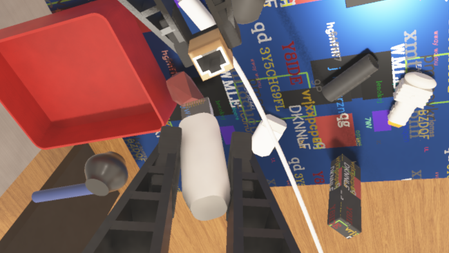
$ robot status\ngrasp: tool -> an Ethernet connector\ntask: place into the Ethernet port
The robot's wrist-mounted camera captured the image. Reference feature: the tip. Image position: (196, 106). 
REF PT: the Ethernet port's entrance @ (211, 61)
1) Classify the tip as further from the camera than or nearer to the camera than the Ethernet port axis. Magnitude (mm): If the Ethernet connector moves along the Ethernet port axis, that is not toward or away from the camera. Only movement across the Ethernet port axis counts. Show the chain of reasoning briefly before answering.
Tip at (196, 106), Ethernet port at (211, 61)
Gap along the axis ≈ 28.5 mm
Pushed straight in, it lands at (199, 75)
Its miss has a component of 15.5 px further from the camera
Scale that way ≈ 1.98 px/mm
Offset = 15.5 / 1.98 = 7.8 mm
=> further, 7.8 mm
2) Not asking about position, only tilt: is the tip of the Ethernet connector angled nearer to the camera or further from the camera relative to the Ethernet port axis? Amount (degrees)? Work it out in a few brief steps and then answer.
If it were straight, the Ethernet connector would be seen about 31° from end-on
It's seen about 33° from end-on
Its rear end leans 33 - 31 = 2° further from the camera, so its tip points nearer to the camera
=> nearer, 2°
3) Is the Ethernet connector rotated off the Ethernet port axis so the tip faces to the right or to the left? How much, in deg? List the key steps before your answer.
Tip at (196, 106)
50 mm back along its center line: (207, 193)
If it were straight, that would be at (191, 187)
The difference has a component of 16.3 px to the right
At about 3.19 px/mm, that's 16.3 / 3.19 = 5.1 mm
Its rear end leans asin(5.1 / 50) = 6° that way, so its tip points to the left
=> left, 6°
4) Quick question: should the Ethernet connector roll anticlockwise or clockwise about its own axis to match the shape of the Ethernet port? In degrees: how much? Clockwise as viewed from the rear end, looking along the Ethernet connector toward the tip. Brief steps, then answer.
Across its tip, its midline runs from (183, 110) to (210, 102)
Matched to the Ethernet port, that would run from (184, 112) to (209, 101)
So it's rolled about 9° clockwise
=> anticlockwise, 9°
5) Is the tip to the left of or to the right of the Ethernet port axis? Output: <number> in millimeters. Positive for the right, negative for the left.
-5.3
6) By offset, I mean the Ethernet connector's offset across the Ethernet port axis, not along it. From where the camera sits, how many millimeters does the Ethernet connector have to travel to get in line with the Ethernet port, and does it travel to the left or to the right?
5.3 mm, to the right
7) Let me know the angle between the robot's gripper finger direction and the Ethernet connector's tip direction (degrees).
12°
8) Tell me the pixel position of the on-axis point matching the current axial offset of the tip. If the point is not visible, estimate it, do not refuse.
(210, 90)
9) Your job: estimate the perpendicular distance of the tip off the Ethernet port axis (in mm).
9.4 mm
